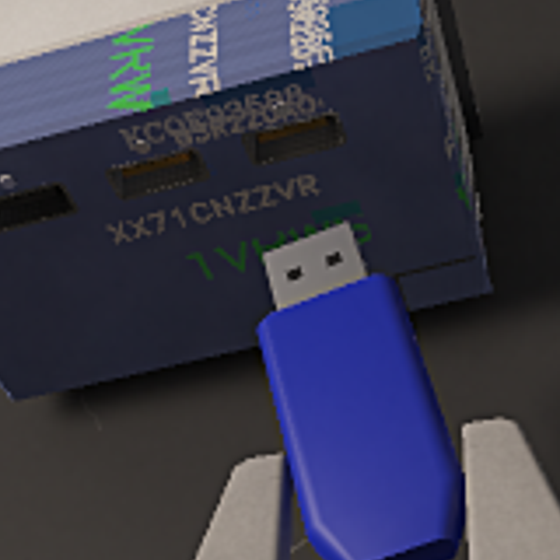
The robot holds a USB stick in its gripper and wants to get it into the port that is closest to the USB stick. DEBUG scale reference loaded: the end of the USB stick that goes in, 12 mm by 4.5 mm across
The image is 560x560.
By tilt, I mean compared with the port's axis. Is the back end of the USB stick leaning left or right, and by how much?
Right, 9°
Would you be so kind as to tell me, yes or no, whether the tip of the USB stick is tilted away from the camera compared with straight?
Yes
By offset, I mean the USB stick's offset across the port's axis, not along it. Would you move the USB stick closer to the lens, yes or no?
Yes
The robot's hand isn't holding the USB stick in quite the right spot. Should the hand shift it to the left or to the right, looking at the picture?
It should shift it to the left.
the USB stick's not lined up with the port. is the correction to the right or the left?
to the left
